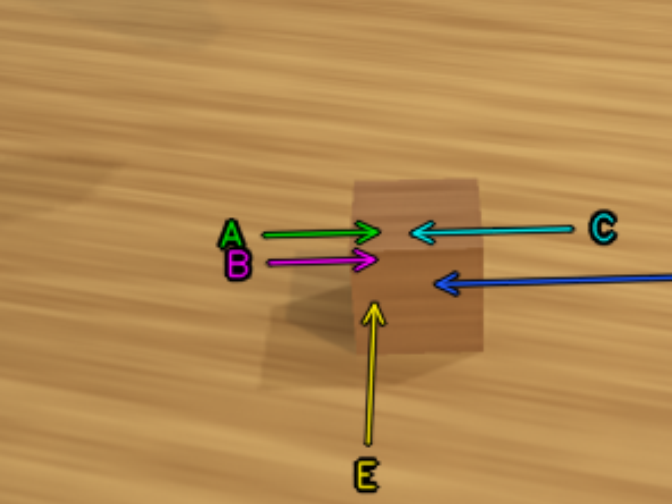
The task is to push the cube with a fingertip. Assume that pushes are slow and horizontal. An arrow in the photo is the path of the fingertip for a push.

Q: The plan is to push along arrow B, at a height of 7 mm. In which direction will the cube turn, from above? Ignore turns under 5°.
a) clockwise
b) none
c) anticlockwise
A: a
